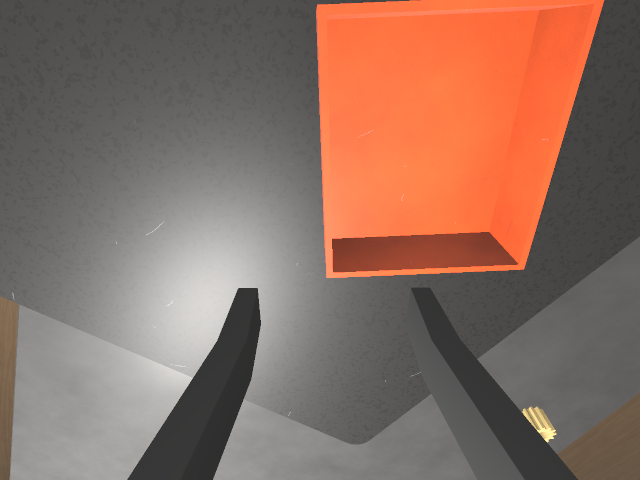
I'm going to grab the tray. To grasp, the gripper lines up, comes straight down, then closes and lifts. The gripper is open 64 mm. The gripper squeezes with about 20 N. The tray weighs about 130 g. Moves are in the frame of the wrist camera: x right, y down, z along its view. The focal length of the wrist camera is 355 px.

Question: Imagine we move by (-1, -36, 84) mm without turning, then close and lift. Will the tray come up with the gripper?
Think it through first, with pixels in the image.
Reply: Open fingertips: (279, 229) and (375, 229)
Their height above the table: 24 mm
Way in: clear.
The fingers overlap it by 23 mm from their tips.
Width at the pads: 4 mm
Once gripped, the pads press on it head-on.
Weight: about 130 g
Center of mass: (424, 147), 79 mm horizontally from the middle of where it's gripped
The pads can hold that.
Answer: Yes

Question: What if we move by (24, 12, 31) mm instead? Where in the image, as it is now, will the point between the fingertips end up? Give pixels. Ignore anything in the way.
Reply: (377, 318)

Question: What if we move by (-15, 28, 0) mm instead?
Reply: (298, 371)

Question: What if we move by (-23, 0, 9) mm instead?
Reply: (282, 303)

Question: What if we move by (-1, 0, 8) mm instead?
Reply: (331, 303)
